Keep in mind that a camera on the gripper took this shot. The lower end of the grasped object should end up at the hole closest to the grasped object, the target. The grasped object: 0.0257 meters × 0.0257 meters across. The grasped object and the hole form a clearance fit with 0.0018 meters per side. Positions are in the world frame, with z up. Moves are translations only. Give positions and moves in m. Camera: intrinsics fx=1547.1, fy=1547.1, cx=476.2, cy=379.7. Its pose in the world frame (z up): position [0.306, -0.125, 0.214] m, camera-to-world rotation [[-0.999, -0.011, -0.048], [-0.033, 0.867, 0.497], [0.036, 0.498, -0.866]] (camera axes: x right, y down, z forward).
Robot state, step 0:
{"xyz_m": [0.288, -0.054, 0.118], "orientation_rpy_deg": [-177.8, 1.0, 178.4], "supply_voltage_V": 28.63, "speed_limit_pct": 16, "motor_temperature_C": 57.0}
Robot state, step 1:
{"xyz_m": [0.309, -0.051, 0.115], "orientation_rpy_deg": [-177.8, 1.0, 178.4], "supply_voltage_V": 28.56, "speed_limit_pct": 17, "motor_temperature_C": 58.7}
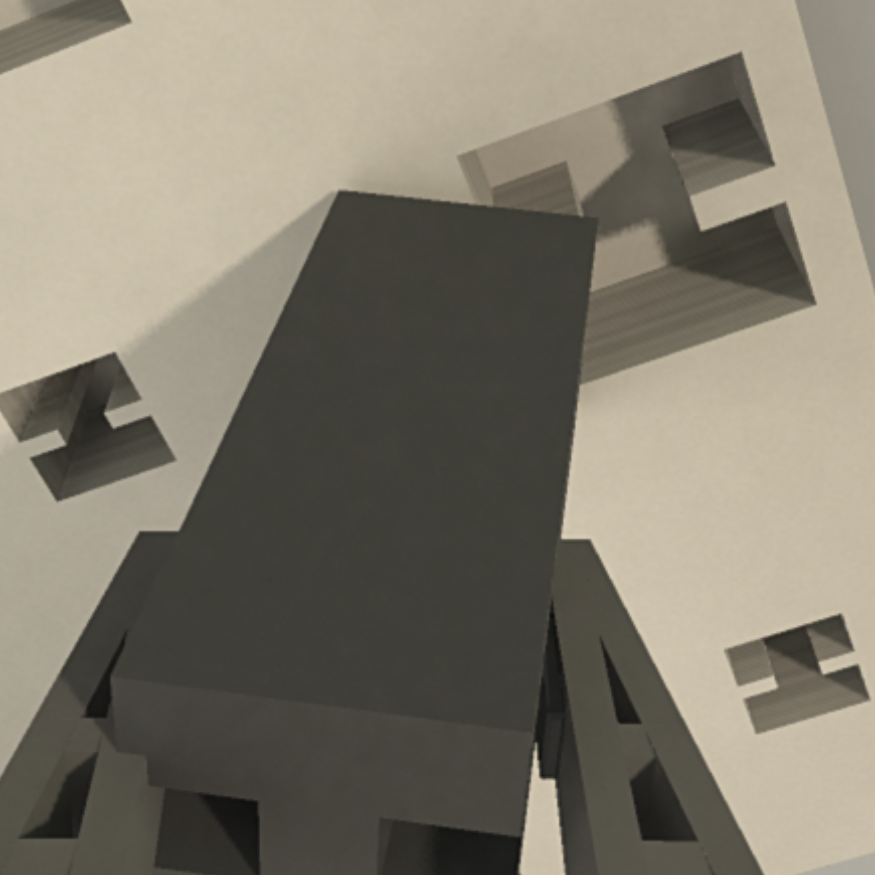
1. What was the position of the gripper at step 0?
[0.288, -0.054, 0.118]

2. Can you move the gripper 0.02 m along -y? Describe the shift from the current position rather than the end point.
[0.000, -0.020, 0.000]
